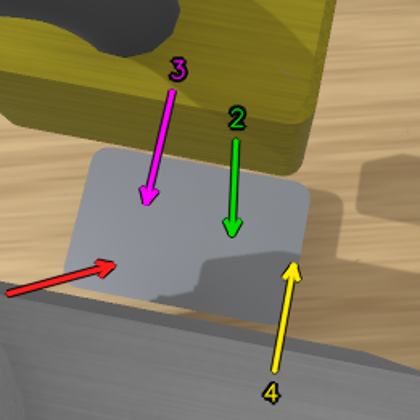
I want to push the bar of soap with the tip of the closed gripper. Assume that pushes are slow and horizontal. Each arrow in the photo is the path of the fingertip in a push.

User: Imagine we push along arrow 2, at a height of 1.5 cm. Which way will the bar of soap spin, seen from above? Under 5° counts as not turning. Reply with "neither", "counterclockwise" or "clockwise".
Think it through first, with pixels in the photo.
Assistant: The push goes from (236, 140) to (232, 234).
In the photo, it goes mostly down.
The center of mass is at (193, 239).
The push's line passes right of the center of mass.
Pushing down, right of the center of mass, turns it clockwise.
Answer: clockwise
